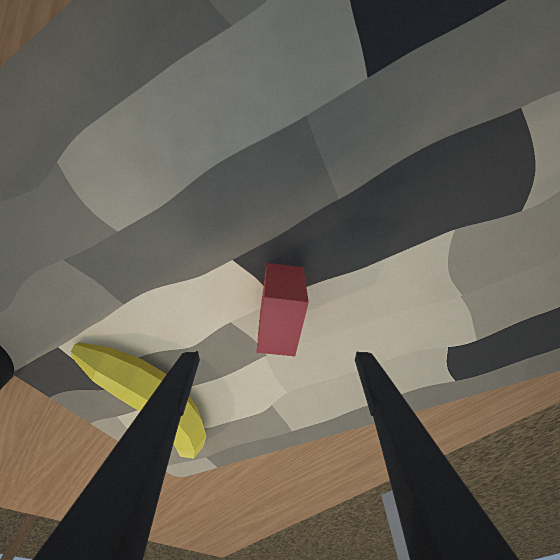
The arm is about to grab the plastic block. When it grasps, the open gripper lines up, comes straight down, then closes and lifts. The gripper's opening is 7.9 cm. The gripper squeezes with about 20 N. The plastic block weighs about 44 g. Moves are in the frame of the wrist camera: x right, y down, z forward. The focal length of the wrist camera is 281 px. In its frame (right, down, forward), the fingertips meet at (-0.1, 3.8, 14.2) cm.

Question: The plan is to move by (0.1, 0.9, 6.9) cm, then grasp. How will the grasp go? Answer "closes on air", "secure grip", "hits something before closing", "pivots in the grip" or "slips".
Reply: closes on air

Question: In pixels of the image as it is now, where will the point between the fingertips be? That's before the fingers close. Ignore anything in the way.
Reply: (279, 343)

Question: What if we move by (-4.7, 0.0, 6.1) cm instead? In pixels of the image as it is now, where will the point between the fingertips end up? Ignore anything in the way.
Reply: (212, 332)

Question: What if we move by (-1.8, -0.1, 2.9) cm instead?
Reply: (248, 341)

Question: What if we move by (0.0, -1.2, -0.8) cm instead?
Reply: (277, 334)

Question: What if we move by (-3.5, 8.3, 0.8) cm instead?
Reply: (211, 506)

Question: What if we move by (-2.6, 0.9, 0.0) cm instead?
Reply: (226, 373)

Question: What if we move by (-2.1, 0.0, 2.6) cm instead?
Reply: (243, 344)

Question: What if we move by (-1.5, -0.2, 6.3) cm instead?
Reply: (258, 330)

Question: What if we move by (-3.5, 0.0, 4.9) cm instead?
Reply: (226, 336)
